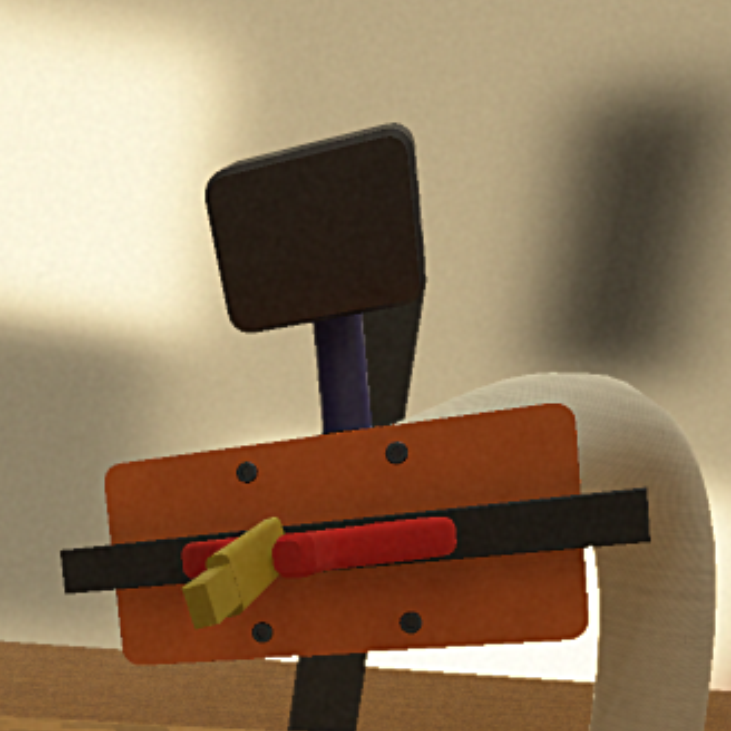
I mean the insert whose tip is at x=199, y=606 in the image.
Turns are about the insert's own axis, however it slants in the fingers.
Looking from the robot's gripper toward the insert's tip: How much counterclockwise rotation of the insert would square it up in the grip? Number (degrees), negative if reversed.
9.6

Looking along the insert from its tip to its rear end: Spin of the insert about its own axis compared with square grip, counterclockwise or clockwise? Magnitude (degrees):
9.6° counterclockwise

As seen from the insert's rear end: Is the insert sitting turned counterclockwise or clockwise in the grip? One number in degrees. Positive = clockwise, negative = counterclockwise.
9.6
